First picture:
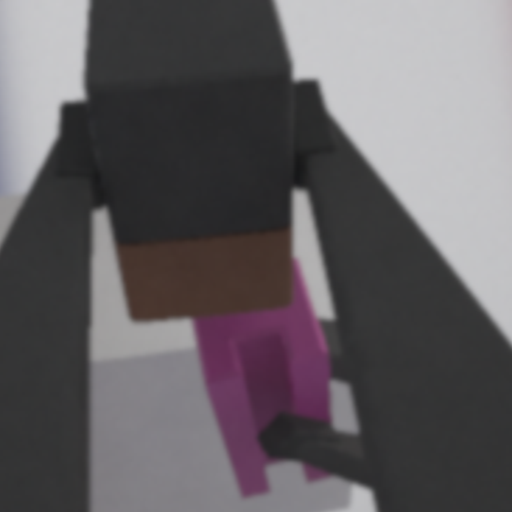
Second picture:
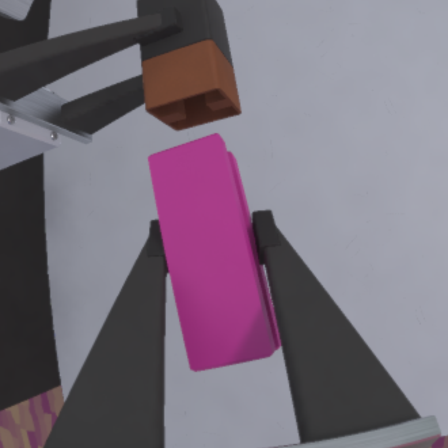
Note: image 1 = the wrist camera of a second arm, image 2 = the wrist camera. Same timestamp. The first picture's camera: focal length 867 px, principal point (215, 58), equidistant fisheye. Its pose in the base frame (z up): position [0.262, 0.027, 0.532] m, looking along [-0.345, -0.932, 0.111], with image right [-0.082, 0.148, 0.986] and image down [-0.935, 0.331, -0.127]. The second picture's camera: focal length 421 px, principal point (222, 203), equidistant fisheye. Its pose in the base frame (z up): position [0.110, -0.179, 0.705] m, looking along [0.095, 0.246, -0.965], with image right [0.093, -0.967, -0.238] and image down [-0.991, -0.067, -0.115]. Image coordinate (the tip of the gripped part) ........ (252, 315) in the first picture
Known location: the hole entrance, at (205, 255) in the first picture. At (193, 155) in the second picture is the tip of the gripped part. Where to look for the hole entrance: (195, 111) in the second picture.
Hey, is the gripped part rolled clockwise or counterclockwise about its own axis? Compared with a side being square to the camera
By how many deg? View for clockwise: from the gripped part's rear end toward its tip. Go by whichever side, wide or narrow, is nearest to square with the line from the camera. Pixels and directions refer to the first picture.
Clockwise, 3 deg
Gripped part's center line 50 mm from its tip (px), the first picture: (271, 409)
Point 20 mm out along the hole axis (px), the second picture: (202, 156)
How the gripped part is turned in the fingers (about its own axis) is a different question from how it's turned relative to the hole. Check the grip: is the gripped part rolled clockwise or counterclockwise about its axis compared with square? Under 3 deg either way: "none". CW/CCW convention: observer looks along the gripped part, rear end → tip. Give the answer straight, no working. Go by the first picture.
Counterclockwise
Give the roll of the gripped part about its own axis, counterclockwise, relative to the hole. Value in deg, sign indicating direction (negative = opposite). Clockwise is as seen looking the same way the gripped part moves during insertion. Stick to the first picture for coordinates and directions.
-5
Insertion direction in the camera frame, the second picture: [-0.15, -0.97, 0.17]
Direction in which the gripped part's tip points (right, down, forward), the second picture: [-0.22, -0.93, 0.28]
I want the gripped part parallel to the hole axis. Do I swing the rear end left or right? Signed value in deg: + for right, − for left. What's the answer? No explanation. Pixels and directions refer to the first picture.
-5
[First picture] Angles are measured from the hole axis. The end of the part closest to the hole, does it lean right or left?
It leans left.
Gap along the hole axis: 0.0216 m
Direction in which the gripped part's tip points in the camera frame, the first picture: [-0.13, -0.74, -0.66]
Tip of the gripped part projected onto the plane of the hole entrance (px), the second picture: (186, 104)
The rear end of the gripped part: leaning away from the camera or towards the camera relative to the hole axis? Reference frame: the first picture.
Away
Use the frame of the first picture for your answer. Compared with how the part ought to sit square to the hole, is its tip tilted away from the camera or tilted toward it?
Toward it
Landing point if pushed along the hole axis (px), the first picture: (249, 251)
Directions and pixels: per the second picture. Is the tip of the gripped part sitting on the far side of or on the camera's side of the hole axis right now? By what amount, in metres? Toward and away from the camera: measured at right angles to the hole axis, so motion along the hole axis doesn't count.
Camera's side, 0.0086 m
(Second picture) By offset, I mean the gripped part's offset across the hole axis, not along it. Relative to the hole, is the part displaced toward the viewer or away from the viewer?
Toward the viewer
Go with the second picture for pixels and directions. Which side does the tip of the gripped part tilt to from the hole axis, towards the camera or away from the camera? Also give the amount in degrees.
Away, 7 deg
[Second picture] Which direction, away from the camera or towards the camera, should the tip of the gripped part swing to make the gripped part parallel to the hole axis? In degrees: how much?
Towards, 7 deg
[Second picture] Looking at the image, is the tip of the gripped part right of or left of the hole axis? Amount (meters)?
Left, 0.0033 m
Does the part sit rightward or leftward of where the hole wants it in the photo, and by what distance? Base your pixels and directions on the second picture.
Leftward, 3.3 mm
